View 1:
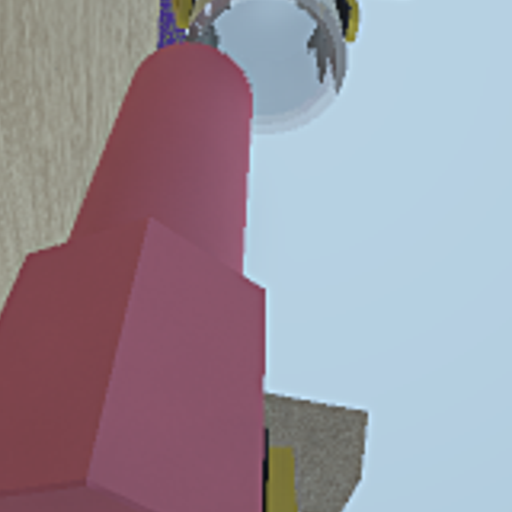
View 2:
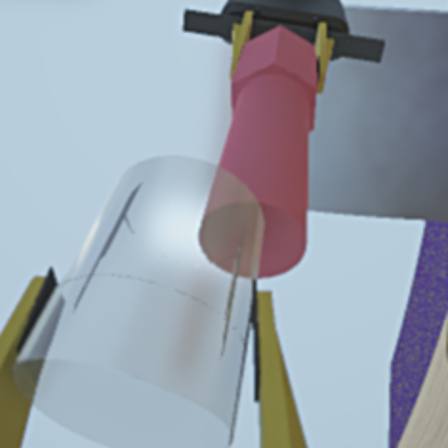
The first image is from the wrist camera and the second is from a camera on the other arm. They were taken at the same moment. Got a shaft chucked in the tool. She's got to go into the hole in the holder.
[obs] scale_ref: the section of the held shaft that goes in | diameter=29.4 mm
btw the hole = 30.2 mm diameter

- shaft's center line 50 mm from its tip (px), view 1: (163, 219)
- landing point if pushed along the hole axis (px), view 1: (192, 92)
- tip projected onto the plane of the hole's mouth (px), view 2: (250, 254)
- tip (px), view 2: (251, 243)
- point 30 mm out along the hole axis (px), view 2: (207, 154)
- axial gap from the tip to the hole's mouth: 4.3 mm
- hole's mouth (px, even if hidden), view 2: (185, 219)
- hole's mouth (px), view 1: (265, 61)
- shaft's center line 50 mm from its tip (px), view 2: (267, 144)
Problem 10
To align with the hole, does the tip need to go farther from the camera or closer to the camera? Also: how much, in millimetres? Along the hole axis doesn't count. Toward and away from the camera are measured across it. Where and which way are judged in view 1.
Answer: closer, 10.2 mm
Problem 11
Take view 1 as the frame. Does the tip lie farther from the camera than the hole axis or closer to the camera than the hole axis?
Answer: farther
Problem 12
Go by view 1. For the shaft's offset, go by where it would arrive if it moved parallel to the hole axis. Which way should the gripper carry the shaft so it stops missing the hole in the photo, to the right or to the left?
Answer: It should carry it to the right.
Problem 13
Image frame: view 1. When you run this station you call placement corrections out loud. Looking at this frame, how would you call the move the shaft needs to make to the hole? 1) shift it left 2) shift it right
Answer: 2
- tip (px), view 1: (190, 100)
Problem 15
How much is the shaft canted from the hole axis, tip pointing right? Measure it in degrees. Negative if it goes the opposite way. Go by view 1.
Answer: 1
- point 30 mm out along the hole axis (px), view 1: (265, 118)
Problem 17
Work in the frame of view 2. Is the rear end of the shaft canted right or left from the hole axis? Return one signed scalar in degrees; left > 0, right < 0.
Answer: -1
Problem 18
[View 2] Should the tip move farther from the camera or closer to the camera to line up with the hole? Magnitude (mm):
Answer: closer, 7.4 mm
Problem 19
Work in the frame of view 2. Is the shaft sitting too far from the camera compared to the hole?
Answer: Yes
